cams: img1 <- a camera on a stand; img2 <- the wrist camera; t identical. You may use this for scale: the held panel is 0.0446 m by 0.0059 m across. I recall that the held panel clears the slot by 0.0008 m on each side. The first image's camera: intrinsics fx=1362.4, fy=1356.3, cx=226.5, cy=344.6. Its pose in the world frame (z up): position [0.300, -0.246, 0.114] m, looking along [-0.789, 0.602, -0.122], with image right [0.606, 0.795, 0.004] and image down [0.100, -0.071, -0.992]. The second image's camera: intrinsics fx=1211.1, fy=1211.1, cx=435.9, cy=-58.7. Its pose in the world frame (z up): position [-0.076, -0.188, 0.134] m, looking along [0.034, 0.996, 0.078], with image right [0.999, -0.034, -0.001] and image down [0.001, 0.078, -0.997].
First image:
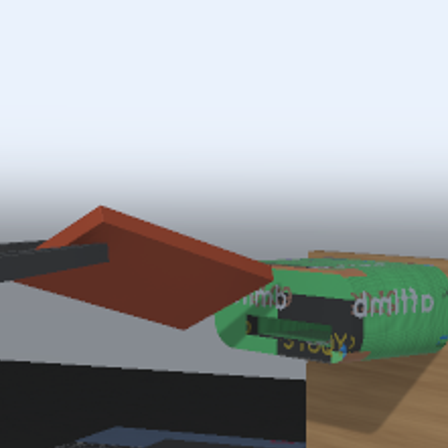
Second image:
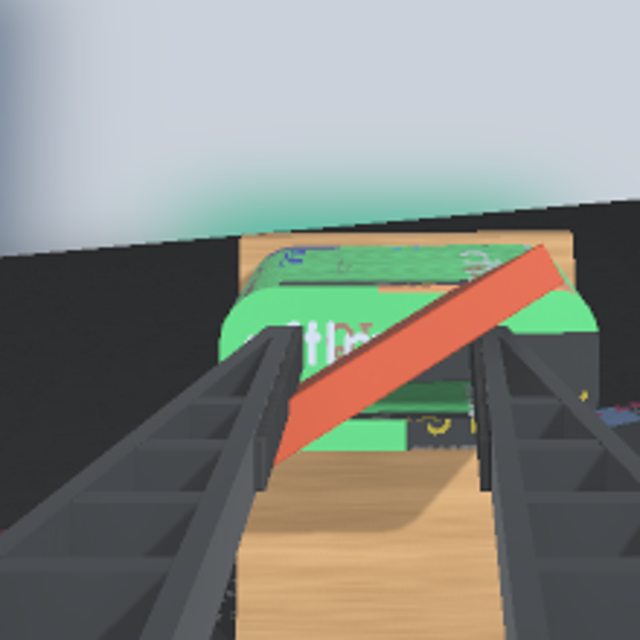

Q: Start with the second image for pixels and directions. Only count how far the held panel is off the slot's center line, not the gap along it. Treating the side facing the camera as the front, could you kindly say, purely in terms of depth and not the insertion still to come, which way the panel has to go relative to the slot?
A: Toward the back

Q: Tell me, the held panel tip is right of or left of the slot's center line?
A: left

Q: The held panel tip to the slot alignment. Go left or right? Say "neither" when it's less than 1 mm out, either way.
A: right

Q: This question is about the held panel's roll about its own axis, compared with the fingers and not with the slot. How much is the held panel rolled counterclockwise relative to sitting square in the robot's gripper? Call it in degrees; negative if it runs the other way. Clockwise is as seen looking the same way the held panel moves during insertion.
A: 31

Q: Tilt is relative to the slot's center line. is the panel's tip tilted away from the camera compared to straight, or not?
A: yes

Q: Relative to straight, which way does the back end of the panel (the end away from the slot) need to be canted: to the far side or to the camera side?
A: Far side

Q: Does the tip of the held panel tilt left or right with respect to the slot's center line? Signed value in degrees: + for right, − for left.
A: -7

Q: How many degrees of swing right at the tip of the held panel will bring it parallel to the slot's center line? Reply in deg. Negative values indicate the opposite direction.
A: 7

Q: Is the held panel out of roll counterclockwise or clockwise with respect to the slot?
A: counterclockwise
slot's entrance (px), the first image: (287, 330)
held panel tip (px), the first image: (226, 299)
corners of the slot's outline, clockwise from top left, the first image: (246, 314), (330, 325), (330, 347), (246, 334)
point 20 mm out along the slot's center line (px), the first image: (242, 334)
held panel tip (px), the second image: (355, 367)
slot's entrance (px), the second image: (434, 401)
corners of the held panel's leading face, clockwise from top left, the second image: (241, 418), (447, 292), (462, 319), (257, 447)
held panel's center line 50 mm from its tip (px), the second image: (385, 358)
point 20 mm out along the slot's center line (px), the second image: (437, 433)
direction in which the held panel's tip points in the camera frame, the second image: [-0.15, 0.35, 0.92]
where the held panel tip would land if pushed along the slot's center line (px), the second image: (357, 347)
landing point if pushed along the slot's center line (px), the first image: (260, 297)

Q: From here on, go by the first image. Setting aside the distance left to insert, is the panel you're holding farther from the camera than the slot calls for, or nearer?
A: Farther

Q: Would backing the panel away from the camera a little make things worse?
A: Yes

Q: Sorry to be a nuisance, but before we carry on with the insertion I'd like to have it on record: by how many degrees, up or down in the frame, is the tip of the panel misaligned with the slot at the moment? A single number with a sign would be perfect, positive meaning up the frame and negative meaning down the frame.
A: -15°

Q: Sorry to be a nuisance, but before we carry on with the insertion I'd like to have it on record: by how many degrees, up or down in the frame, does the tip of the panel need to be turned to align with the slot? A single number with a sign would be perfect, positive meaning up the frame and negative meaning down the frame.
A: +15°
